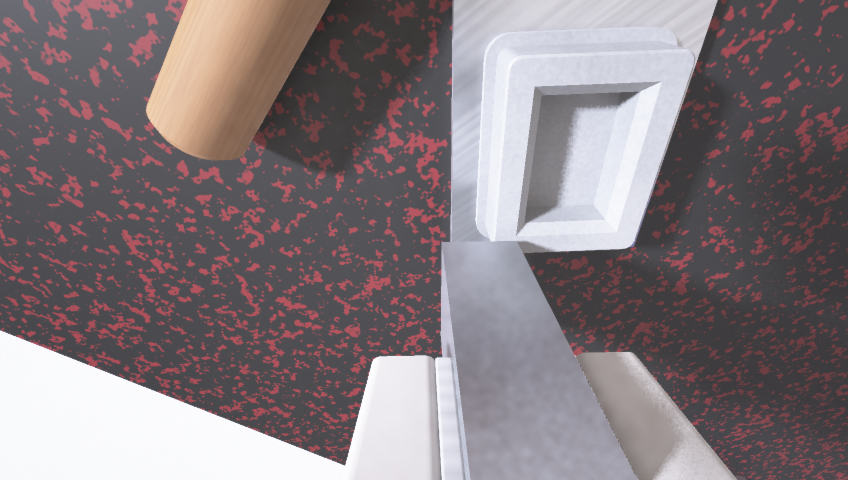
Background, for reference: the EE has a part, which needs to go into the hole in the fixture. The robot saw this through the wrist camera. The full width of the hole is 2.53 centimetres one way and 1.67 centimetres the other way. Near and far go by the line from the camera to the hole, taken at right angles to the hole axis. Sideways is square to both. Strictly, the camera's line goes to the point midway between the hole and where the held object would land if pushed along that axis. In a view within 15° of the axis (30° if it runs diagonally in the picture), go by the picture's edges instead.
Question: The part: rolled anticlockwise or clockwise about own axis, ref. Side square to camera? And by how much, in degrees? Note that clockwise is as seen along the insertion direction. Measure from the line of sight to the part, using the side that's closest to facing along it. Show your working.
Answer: Across its tip, its midline runs from [441, 291] to [511, 289]
Square to the camera, that would run from [442, 298] to [510, 282]
So it's rolled about 14° clockwise
Answer: clockwise, 14°
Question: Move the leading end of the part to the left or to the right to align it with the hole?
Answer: right
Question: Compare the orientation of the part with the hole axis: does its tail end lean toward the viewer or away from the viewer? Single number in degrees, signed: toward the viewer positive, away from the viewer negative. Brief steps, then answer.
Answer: If it were straight, the part would be seen about 43° from end-on
It's seen about 35° from end-on
Its tail end leans 43 - 35 = 8° toward the viewer, so its tip points away from the viewer
Answer: 8
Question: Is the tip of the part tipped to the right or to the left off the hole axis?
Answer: left
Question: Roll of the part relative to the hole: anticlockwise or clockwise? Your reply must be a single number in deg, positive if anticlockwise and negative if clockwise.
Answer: -1
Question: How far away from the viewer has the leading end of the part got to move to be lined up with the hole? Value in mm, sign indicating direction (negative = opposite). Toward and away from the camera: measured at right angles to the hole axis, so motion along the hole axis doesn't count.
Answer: -15.8
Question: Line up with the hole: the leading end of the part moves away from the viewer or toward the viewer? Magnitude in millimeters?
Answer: toward, 15.8 mm
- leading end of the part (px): [476, 290]
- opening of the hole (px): [580, 168]
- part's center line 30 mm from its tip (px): [504, 408]
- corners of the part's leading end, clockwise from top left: [441, 241], [516, 240], [506, 333], [440, 334]
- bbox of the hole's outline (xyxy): [526, 94, 646, 228]
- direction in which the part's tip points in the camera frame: [-0.01, -0.45, 0.89]
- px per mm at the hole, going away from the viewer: 4.7
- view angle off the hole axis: 33°
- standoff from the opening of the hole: 3.3 mm
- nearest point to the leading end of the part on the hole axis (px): [587, 175]
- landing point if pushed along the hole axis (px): [474, 280]
